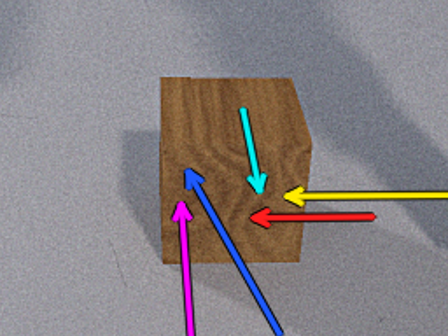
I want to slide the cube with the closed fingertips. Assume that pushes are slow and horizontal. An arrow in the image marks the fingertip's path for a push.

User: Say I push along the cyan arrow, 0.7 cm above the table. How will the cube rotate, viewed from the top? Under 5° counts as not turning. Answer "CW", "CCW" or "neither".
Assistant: CW
